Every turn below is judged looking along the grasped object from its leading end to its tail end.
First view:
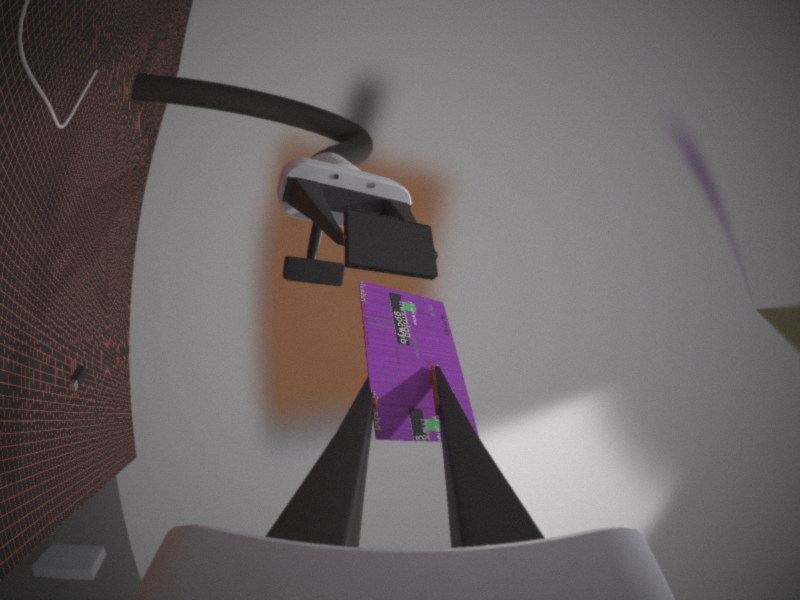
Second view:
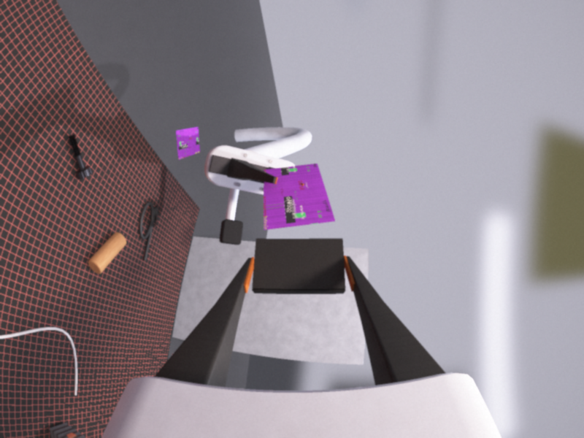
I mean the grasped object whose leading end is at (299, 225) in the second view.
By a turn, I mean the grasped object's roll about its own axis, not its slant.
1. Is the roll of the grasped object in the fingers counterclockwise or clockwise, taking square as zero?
counterclockwise
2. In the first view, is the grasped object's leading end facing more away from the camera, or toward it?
away
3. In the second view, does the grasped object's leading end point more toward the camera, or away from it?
toward
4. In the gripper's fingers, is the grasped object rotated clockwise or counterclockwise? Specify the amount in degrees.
counterclockwise, 30°
